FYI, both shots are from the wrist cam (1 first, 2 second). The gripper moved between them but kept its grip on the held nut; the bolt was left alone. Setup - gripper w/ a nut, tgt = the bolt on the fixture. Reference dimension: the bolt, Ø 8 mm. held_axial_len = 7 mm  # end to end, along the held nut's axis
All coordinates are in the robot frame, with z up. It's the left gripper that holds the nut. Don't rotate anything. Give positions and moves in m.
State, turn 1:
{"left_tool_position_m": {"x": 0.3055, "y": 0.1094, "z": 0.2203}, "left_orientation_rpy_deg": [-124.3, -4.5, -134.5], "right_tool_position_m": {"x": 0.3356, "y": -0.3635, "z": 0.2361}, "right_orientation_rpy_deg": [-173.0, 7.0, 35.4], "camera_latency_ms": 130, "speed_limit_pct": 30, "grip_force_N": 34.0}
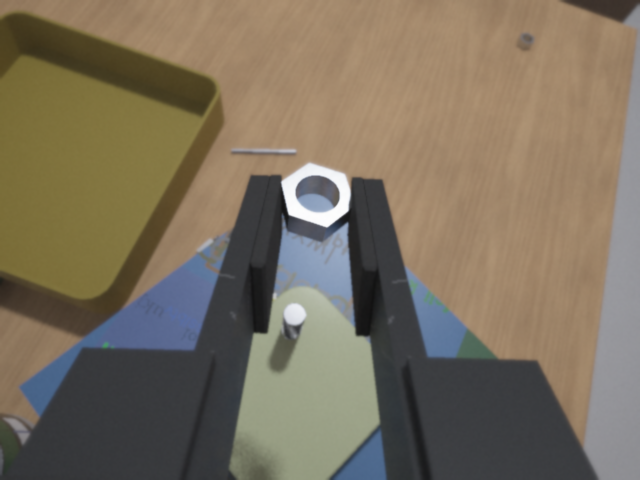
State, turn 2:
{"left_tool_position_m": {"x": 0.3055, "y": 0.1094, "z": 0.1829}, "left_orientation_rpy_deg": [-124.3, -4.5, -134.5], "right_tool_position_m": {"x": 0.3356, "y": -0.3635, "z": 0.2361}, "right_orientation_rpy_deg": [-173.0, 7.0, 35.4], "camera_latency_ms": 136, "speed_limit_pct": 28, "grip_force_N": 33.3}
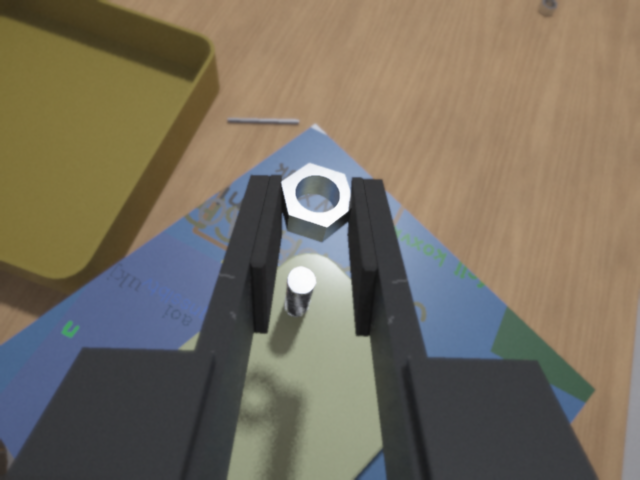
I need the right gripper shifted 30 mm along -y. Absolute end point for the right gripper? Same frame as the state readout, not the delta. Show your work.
Now at {"x": 0.3356, "y": -0.3635, "z": 0.2361}
Move by {"x": 0.0000, "y": -0.0300, "z": 0.0000}
x: 0.3356 + 0.0000 = 0.3356
y: -0.3635 - 0.0300 = -0.3935
z: 0.2361 + 0.0000 = 0.2361
Final answer: {"x": 0.3356, "y": -0.3935, "z": 0.2361}
